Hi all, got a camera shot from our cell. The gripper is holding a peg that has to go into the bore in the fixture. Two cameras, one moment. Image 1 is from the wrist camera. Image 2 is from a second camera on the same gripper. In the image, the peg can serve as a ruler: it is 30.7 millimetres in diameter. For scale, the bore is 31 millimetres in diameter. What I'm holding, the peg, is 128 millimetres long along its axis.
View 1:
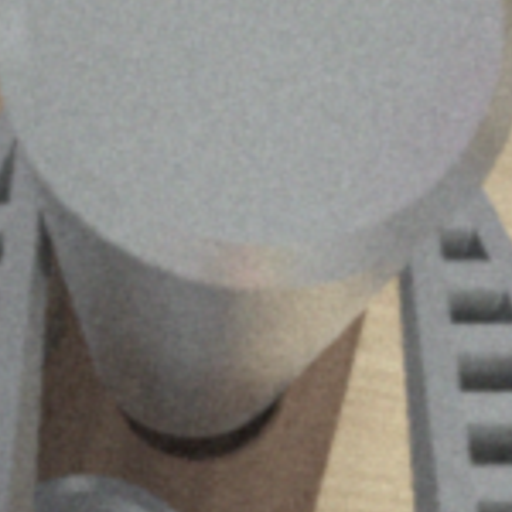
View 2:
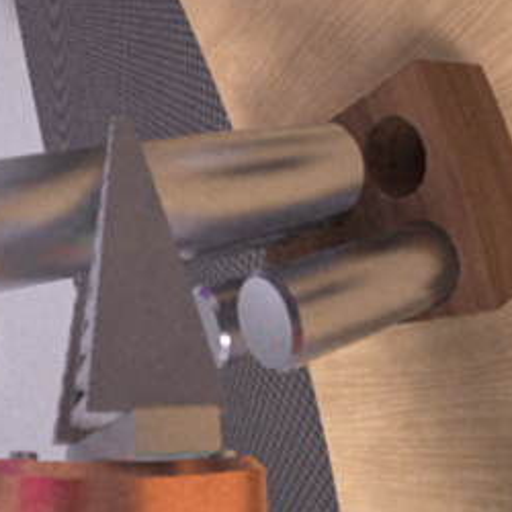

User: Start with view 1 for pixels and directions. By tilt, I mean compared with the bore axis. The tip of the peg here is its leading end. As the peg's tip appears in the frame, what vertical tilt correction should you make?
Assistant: Tip tilted down
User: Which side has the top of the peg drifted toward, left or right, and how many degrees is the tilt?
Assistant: Right, 3°
